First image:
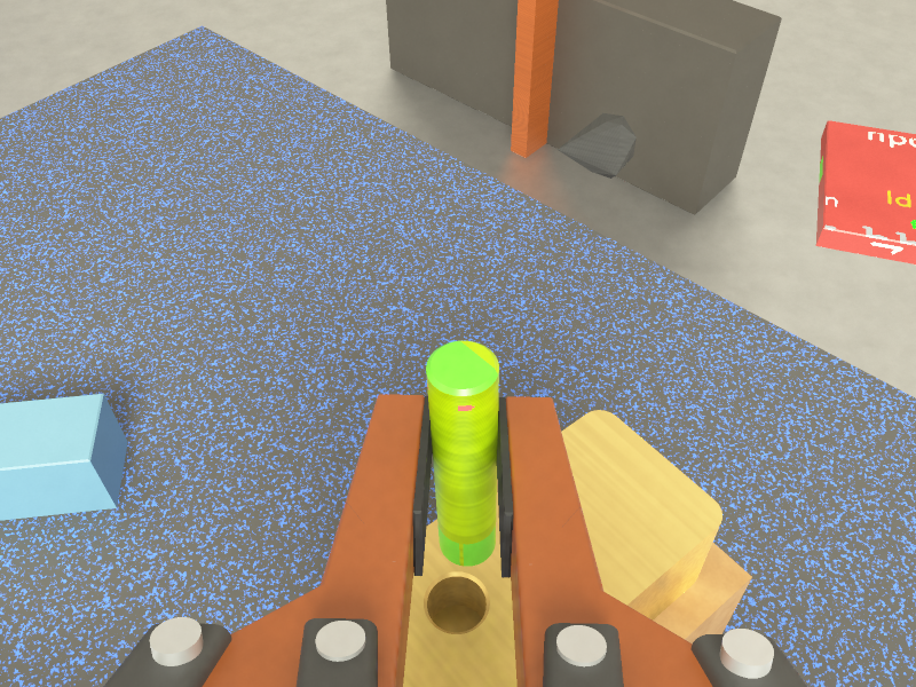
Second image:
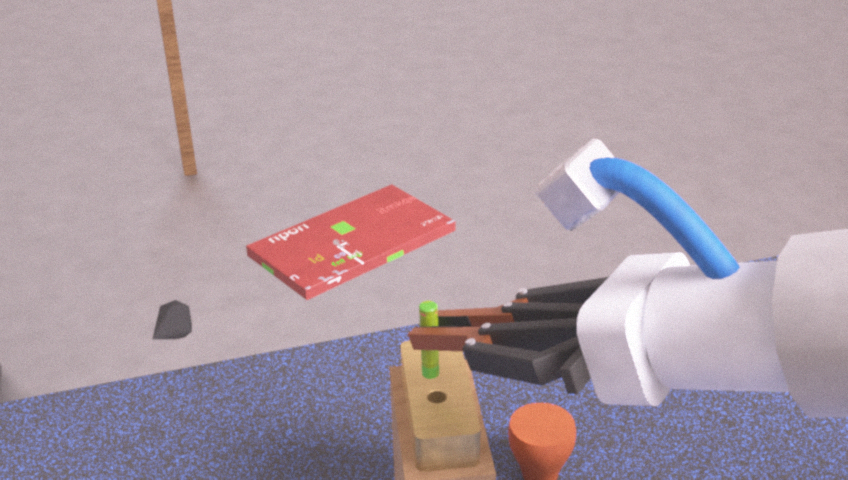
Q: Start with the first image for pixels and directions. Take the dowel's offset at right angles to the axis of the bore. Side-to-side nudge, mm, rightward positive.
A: -1.9 mm
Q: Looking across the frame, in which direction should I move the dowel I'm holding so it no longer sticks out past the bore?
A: To the left.
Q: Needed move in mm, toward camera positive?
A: 5.1 mm
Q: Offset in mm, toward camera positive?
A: -5.1 mm
